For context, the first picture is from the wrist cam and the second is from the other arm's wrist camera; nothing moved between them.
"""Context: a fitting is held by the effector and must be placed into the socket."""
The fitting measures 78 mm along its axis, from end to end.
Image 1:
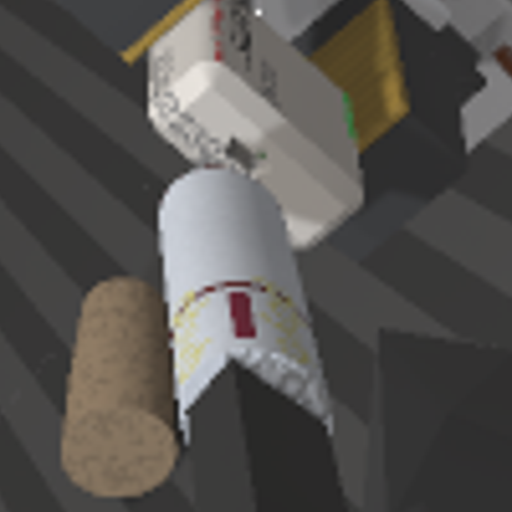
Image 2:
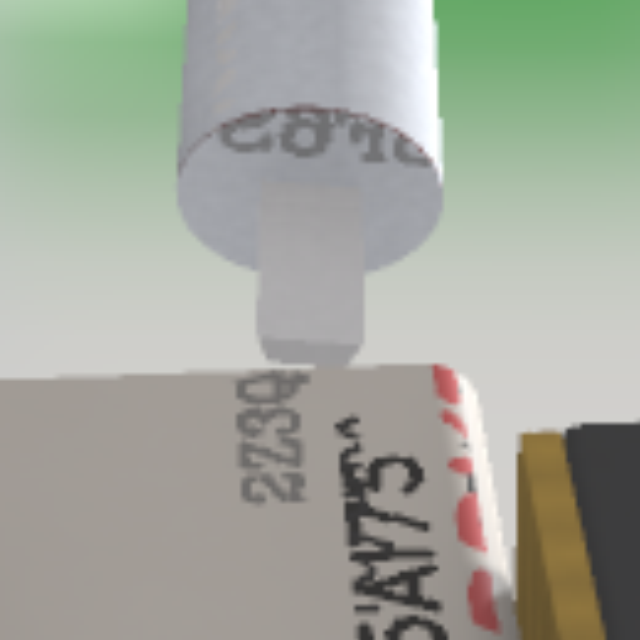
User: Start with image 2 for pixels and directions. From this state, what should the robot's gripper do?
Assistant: Tilt the fitting's back end 3.9° left and 8.7° away from the camera, pivoting on its leading end. Turn it 5.9° clockwise, as seen from its back end. Shift the fitting 3.7 mm left and 0.6 mm toward the camera. Then push it straight in.
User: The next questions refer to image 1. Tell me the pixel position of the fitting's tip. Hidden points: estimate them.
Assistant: (214, 177)
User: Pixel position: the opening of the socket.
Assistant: (243, 158)
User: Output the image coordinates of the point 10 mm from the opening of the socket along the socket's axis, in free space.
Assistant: (246, 218)
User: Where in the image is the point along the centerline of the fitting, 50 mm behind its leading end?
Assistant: (267, 481)
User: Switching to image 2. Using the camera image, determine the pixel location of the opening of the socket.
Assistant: (225, 448)
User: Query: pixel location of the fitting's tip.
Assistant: (308, 353)
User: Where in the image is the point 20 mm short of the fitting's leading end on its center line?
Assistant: (310, 55)
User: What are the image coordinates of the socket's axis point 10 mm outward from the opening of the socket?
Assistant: (218, 304)
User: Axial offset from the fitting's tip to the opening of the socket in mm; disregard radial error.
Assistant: 6.8 mm
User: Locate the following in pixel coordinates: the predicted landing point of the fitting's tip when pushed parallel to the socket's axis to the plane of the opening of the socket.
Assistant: (318, 453)
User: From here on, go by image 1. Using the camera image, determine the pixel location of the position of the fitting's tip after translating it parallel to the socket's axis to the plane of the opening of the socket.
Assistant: (214, 137)
